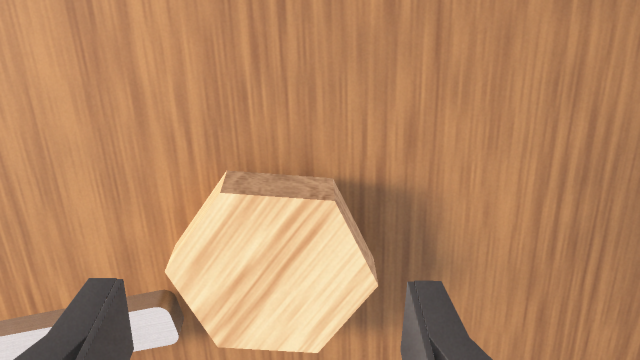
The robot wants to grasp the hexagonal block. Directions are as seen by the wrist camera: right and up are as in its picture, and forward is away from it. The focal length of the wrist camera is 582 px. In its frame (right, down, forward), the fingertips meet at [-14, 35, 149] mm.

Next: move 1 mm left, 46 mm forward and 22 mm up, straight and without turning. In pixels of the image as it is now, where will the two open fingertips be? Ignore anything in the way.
[172, 215] and [381, 218]

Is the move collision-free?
Yes.
